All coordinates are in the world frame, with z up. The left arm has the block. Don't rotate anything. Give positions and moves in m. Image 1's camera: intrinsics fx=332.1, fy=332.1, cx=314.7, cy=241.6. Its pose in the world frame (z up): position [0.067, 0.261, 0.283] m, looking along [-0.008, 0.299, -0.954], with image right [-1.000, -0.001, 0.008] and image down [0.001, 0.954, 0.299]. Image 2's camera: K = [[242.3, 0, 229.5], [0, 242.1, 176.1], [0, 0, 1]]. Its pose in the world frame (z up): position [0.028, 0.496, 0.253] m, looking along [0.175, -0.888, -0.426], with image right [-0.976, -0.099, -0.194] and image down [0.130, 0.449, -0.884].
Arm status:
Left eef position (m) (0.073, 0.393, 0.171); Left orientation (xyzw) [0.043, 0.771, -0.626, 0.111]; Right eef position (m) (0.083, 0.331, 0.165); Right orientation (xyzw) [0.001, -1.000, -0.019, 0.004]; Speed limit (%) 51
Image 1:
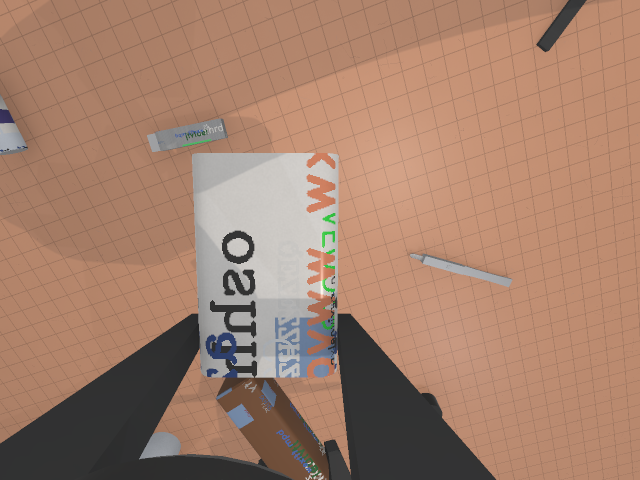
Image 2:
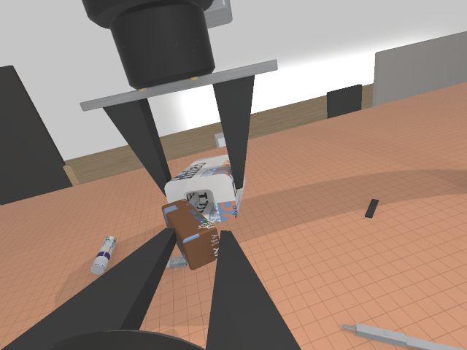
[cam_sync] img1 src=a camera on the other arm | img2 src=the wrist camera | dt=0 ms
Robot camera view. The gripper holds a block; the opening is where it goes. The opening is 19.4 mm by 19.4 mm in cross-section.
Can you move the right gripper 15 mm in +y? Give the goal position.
(0.083, 0.346, 0.165)
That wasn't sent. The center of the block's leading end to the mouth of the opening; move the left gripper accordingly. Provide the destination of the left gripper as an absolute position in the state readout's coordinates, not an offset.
(0.058, 0.382, 0.169)
